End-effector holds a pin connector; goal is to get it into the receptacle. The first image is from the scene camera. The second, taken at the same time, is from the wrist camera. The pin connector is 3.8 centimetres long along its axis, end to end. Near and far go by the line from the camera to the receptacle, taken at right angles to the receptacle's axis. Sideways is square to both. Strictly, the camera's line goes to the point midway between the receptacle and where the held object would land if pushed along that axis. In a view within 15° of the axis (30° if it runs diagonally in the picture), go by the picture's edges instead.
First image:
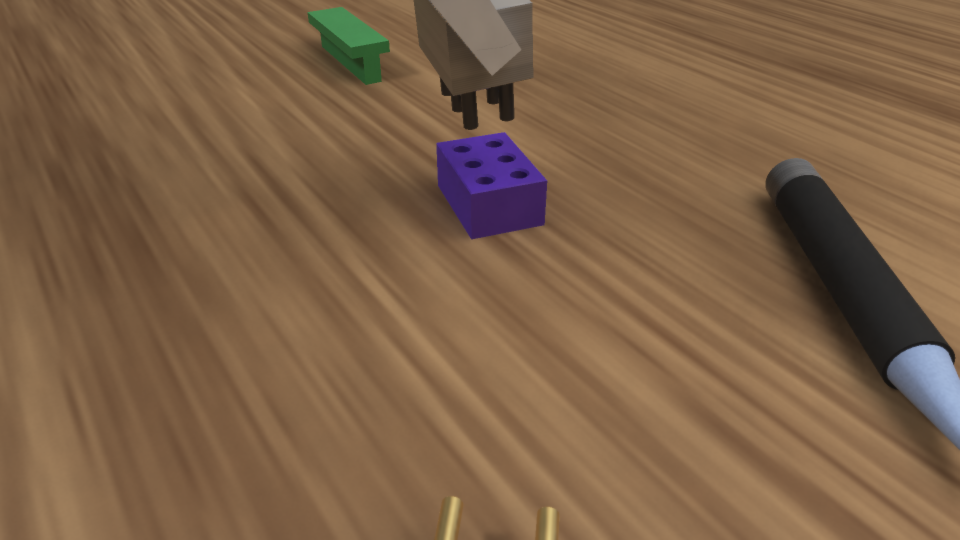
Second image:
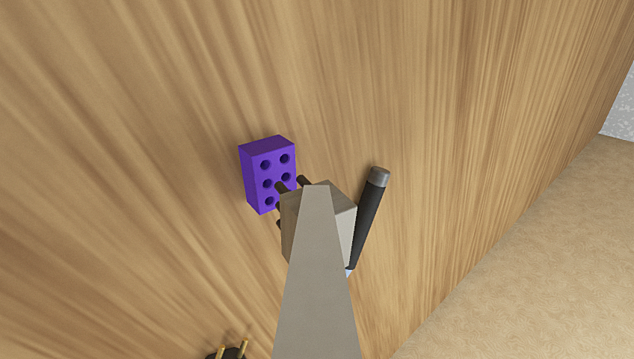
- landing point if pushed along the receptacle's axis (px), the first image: [476, 162]
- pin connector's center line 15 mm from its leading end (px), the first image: [473, 61]
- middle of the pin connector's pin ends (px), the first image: [476, 104]
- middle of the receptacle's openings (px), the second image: [277, 180]
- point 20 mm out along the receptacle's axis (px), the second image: [296, 196]
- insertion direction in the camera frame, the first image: [0.00, 0.80, 0.60]
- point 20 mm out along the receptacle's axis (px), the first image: [489, 105]

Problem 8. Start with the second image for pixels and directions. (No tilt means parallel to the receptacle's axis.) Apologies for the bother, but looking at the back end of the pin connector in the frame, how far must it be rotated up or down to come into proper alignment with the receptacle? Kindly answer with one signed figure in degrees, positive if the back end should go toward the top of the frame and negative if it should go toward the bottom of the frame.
+6°
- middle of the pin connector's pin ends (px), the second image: [289, 200]
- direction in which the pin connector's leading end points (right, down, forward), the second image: [-0.52, -0.50, 0.69]
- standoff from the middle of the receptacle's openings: 21 mm
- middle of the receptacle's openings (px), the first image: [489, 160]
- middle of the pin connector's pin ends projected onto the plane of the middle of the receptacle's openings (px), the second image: [270, 183]
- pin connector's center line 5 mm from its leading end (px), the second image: [294, 206]

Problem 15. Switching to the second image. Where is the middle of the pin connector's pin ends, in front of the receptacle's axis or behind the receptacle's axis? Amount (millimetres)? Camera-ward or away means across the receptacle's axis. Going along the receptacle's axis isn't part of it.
in front, 3 mm

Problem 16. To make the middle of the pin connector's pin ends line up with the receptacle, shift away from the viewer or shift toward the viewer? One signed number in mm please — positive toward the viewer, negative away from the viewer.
-3

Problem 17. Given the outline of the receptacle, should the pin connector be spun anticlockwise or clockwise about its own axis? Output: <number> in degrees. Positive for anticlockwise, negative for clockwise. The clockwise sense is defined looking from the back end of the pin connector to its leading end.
1
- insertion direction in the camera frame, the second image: [-0.60, -0.42, 0.69]

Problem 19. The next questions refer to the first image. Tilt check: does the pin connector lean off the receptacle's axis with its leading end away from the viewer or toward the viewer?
away

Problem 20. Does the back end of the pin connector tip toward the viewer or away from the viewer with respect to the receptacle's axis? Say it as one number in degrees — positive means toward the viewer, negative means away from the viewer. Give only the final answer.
5

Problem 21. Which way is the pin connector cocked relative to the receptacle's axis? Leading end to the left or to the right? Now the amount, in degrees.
right, 4 degrees

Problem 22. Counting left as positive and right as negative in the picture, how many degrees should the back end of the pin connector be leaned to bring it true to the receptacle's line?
-4°
